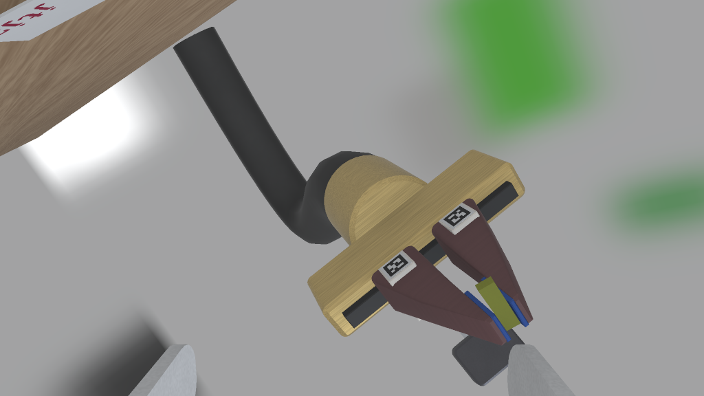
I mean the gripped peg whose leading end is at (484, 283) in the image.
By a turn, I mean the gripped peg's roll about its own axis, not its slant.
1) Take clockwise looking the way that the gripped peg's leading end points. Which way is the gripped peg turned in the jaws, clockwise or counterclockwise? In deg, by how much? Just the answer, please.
Counterclockwise, 13°

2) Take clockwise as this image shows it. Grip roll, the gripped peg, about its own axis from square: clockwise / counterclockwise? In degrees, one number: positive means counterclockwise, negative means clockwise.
-13

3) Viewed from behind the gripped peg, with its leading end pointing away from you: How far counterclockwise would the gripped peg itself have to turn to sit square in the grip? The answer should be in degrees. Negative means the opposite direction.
-13

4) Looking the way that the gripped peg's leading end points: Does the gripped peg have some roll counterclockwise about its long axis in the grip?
Yes
